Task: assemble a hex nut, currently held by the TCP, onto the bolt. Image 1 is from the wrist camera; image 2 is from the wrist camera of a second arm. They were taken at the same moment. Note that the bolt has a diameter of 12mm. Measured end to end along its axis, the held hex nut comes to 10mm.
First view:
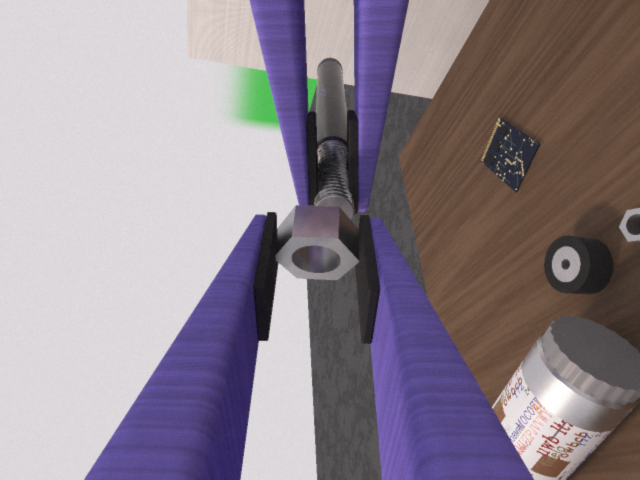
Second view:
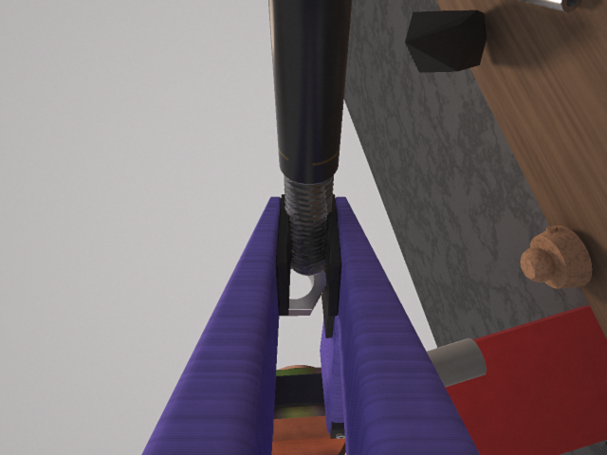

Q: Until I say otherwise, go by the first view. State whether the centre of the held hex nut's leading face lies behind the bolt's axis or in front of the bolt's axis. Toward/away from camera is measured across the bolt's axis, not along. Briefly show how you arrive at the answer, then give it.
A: The first view: leading end at (318, 228), bolt at (334, 213)
The second view: leading end at (294, 279), bolt at (308, 259)
Let g be the gap along the axis, d the offset away from the first view's camera, and s the offset to the right in the first view
s ≈ -4.4 mm
In the first view it looks 4.0 mm out along the axis: 0.55 g + 0.83 d + 0.03 s = 4.0
In the second view it looks 6.0 mm out along the axis: 0.57 g - 0.82 d - 0.03 s = 6.0
Solving: g = 8.9 mm, d = -0.9 mm
=> in front
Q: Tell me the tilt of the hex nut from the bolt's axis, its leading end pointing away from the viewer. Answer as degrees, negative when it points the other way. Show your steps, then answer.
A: Leading end at (318, 228)
10 mm back along its center line: (316, 259)
If it were straight, that would be at (318, 251)
The difference has a component of 8.8 px away from the viewer
At about 3.06 px/mm, that's 8.8 / 3.06 = 2.9 mm
Its tail end leans asin(2.9 / 10) = 17° that way, so its leading end points toward the viewer
=> -17
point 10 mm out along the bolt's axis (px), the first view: (334, 233)
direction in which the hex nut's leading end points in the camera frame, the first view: [0.06, -0.81, 0.59]
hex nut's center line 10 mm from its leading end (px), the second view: (292, 286)
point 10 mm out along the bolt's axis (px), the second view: (307, 277)
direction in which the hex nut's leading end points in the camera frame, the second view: [0.06, -0.38, -0.92]
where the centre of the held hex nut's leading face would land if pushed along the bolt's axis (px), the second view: (293, 262)
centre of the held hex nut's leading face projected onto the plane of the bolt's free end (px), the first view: (319, 210)
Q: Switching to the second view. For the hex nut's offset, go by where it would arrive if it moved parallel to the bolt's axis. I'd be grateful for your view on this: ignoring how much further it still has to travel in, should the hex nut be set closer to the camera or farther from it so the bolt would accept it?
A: farther
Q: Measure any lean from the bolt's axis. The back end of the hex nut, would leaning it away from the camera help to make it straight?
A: No
